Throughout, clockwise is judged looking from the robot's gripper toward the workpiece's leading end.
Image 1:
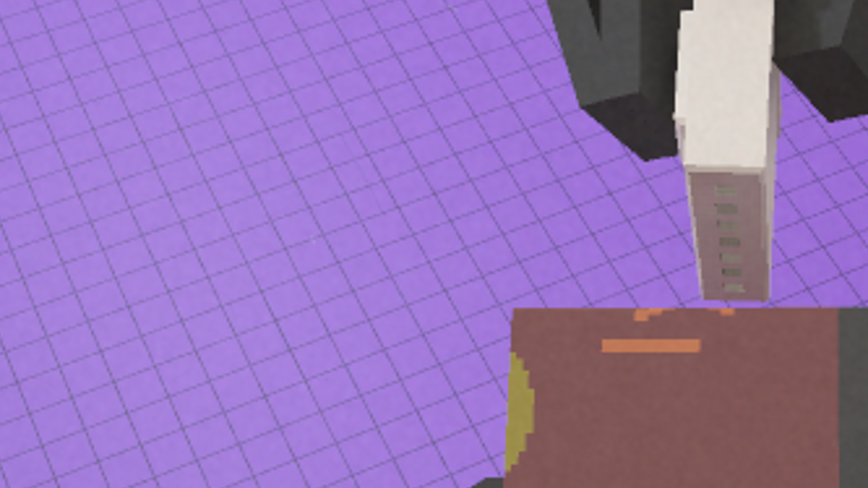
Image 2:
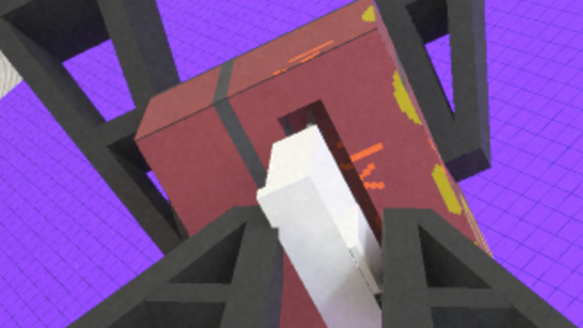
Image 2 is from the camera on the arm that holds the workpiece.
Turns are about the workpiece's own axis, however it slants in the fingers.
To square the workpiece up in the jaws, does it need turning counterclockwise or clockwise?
Clockwise
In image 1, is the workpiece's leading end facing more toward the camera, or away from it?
Toward
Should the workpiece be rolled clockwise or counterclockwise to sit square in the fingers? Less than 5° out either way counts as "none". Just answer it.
Clockwise
